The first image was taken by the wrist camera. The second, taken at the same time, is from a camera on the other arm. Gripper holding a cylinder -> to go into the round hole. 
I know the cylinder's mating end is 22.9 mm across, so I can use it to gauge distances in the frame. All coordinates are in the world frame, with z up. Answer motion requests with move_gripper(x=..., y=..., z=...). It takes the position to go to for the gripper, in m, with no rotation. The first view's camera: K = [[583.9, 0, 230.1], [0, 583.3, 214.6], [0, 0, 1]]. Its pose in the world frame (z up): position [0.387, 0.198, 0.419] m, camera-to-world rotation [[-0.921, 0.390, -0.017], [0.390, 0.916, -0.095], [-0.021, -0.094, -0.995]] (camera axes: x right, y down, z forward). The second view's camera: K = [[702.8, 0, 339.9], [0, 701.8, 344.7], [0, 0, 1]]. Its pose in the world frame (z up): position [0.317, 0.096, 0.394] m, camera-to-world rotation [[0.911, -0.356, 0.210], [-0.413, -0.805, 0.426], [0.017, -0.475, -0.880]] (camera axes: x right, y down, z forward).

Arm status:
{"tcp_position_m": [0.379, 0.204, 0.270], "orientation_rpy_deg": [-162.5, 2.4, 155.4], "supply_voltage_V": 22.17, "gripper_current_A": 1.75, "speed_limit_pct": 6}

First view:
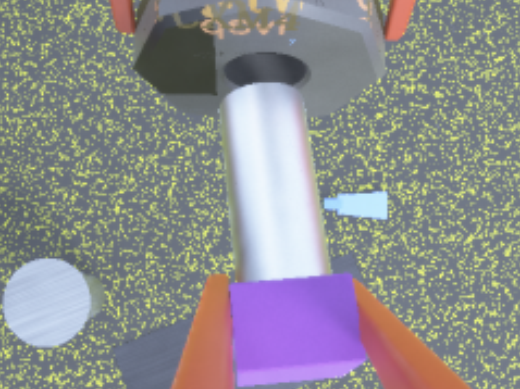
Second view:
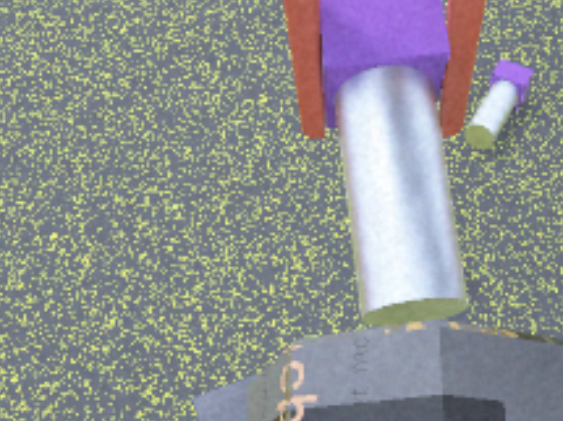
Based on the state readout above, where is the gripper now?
[0.379, 0.204, 0.270]
